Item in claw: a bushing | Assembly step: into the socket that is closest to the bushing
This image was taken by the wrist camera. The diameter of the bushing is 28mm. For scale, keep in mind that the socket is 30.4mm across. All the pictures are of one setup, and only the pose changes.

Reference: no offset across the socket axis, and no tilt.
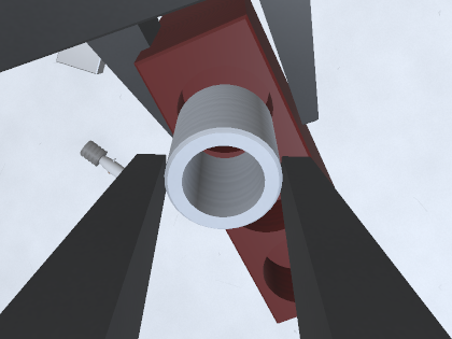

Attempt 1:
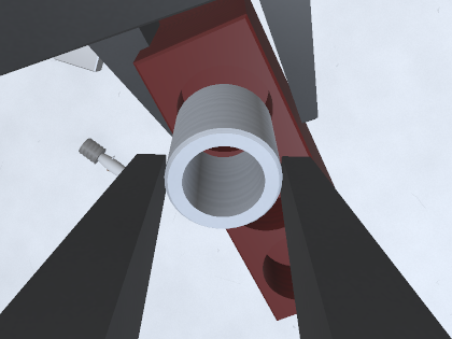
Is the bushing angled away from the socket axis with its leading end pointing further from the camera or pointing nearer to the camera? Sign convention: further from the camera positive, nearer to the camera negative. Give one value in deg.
0.0
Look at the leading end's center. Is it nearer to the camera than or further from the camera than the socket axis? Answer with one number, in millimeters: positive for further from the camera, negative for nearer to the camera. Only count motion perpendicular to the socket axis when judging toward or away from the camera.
0
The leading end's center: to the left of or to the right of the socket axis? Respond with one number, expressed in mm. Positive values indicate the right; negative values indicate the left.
0
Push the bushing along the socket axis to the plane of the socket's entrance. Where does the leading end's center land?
(224, 109)
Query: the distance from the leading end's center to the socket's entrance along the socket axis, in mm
11 mm

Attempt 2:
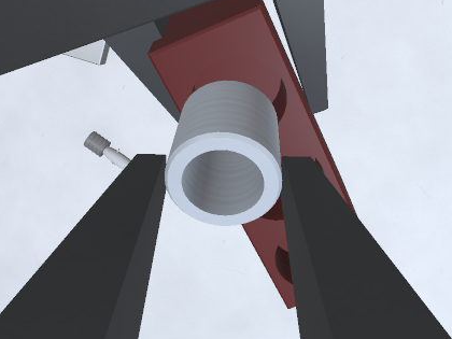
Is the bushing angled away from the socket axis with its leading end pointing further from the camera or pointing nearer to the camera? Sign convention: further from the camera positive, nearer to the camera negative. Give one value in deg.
-4.1
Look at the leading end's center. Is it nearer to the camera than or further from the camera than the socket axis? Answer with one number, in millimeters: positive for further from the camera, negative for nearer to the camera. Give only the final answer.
1
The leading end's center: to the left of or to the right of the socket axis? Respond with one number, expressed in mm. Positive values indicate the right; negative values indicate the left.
-3
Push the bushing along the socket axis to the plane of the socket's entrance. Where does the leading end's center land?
(228, 103)
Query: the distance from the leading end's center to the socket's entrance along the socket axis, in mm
12 mm

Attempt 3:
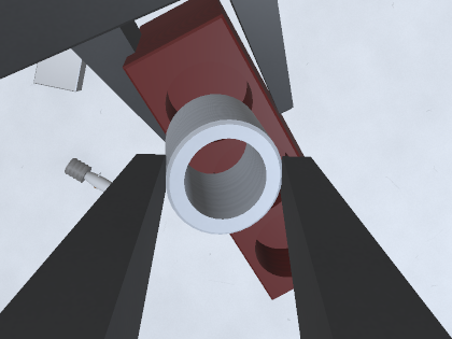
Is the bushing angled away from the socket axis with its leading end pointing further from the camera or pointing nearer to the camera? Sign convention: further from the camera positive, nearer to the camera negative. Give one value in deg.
8.3
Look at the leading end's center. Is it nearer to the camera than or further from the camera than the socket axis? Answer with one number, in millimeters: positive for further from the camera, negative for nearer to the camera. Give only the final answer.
1
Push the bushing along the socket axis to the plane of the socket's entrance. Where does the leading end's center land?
(209, 104)
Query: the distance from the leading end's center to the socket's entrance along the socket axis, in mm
25 mm
